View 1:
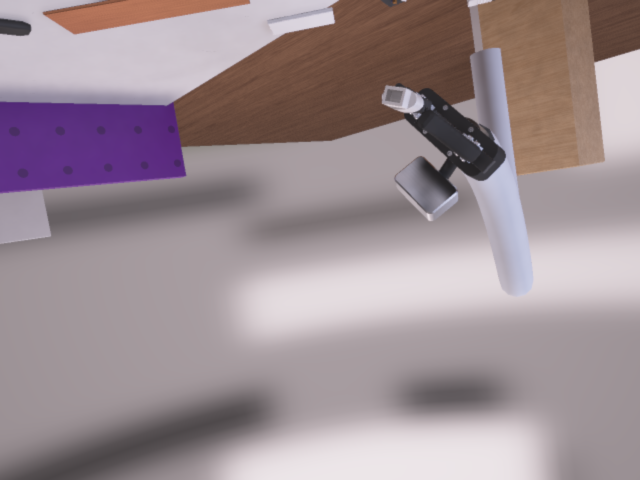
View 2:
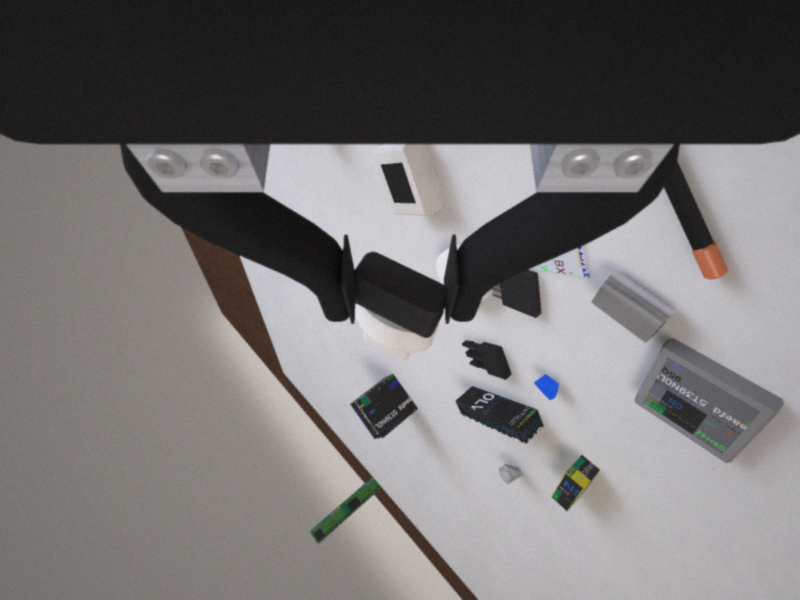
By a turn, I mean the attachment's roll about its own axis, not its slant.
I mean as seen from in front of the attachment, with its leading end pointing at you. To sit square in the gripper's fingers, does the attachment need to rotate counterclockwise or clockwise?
Clockwise
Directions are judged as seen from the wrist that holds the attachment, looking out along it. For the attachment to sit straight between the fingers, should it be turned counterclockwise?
Yes
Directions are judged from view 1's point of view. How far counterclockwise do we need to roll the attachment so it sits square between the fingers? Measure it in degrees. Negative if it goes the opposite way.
-27
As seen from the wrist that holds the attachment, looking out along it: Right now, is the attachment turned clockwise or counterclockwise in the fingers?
Clockwise
